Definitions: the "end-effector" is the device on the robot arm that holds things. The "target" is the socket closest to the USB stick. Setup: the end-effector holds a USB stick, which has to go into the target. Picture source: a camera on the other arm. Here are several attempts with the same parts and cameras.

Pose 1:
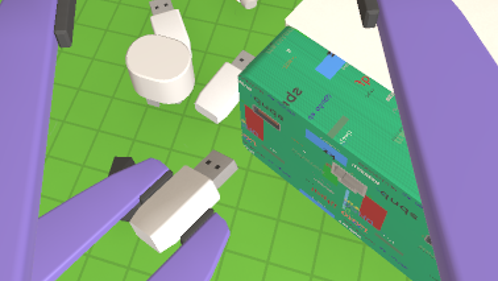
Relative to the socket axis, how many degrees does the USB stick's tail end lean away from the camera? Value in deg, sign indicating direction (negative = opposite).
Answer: -4.0
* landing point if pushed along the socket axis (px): (266, 115)
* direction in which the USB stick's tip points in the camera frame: [0.70, -0.55, 0.45]
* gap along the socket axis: 2.31 cm

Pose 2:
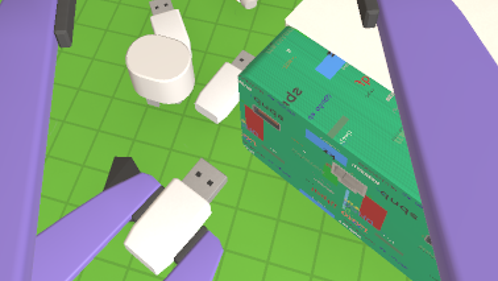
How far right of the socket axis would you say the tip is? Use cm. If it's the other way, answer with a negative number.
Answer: -0.11
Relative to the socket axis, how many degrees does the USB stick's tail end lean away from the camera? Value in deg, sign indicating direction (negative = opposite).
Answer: -1.1
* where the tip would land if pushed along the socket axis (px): (265, 114)
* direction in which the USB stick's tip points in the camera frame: [0.63, -0.65, 0.42]
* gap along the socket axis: 2.87 cm

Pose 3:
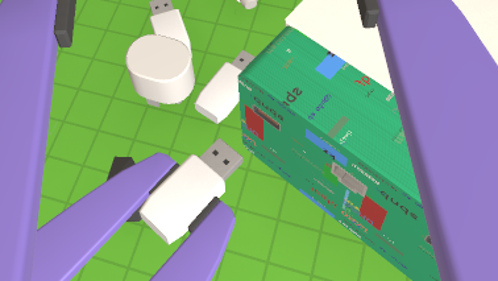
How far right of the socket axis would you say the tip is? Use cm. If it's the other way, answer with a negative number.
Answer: -0.15
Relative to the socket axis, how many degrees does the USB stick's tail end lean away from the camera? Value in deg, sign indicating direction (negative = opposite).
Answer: -1.9
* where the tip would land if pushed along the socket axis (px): (261, 117)
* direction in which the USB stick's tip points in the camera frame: [0.69, -0.59, 0.42]
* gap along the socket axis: 1.76 cm

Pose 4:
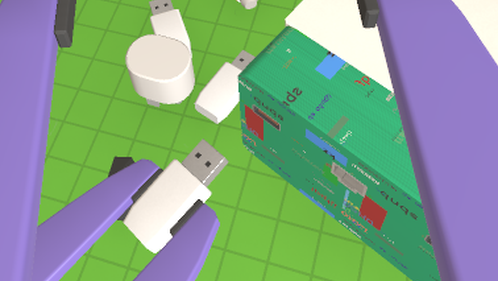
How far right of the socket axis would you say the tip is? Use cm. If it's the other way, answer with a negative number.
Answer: -0.54
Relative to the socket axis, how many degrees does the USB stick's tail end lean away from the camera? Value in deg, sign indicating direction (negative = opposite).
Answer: 12.8
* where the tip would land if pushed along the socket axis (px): (259, 103)
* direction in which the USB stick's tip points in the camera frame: [0.67, -0.72, 0.19]
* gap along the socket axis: 2.44 cm

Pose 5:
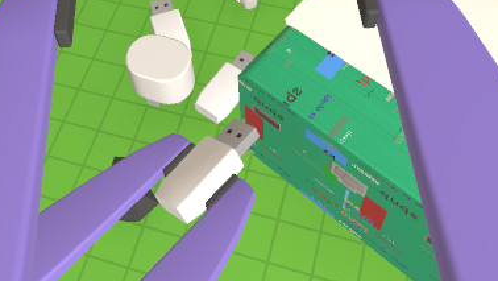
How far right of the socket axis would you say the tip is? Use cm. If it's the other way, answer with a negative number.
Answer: -0.30
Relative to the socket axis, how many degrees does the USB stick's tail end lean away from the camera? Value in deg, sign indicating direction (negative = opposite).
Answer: -1.1
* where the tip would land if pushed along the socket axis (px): (266, 106)
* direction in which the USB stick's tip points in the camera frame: [0.67, -0.62, 0.41]
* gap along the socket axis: 1.10 cm
